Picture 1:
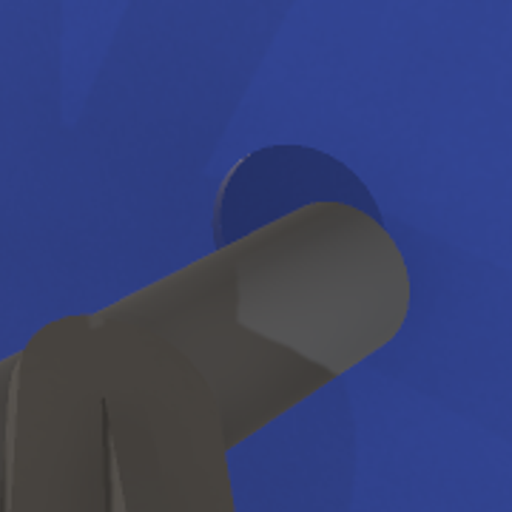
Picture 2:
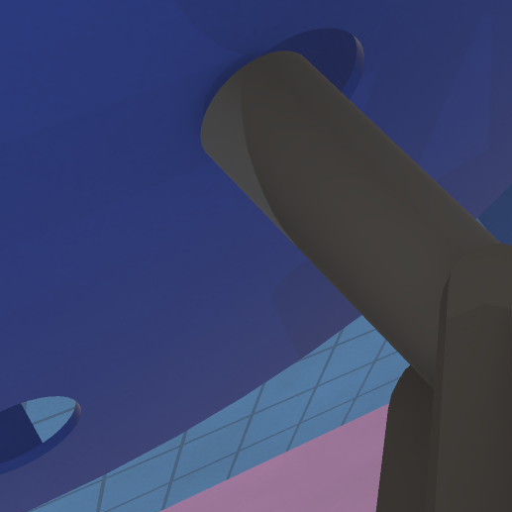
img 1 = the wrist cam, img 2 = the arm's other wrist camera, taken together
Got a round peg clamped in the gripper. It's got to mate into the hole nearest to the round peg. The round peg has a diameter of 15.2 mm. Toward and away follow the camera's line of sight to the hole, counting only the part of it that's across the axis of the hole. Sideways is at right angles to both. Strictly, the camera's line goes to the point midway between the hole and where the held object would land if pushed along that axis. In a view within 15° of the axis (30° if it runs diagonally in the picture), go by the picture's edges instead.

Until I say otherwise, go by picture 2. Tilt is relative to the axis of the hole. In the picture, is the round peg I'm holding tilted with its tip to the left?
Yes
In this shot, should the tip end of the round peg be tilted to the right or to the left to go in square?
It should be tilted to the right.
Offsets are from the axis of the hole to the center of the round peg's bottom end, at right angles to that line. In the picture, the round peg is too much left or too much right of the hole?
Too much left
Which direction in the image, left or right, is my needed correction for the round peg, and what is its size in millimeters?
Right, 4 mm
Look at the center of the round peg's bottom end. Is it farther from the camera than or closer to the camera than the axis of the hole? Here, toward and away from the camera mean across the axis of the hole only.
closer
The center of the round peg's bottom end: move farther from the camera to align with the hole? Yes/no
yes
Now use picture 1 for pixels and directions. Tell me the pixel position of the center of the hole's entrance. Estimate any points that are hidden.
(296, 237)
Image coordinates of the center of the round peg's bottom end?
(337, 279)
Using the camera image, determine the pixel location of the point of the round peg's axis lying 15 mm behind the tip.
(243, 334)
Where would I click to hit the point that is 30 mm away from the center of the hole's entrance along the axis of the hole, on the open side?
(127, 361)
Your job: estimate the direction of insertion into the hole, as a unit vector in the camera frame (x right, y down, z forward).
[0.58, -0.41, 0.70]
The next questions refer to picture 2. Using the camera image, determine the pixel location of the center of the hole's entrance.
(296, 92)
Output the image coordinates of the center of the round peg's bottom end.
(258, 108)
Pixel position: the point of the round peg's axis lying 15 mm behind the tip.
(345, 194)
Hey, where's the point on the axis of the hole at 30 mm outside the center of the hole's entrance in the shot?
(446, 287)
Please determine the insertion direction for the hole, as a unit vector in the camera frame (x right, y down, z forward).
[-0.58, -0.75, 0.32]
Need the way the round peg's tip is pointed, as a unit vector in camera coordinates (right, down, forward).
[-0.68, -0.67, 0.30]
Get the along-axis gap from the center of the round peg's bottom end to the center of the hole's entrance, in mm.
1
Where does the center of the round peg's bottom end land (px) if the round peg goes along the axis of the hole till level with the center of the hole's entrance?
(253, 101)
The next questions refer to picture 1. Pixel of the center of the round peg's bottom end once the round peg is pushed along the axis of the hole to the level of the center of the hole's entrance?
(342, 274)
